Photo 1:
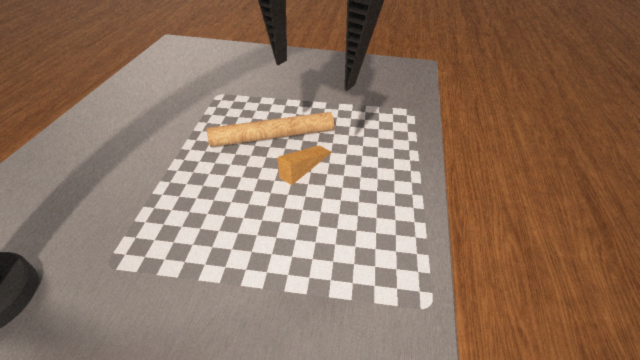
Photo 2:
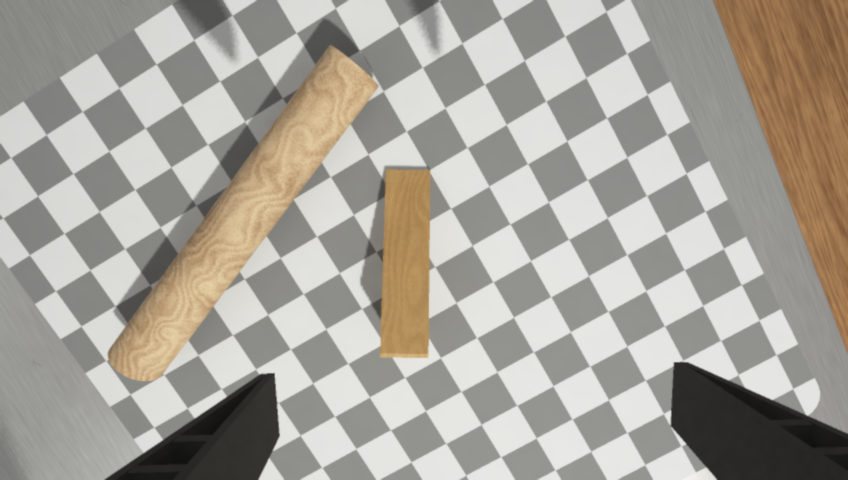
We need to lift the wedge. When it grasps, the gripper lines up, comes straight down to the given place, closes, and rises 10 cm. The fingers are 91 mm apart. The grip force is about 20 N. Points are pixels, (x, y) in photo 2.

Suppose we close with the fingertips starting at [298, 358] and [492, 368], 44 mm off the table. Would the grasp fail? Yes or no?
Yes
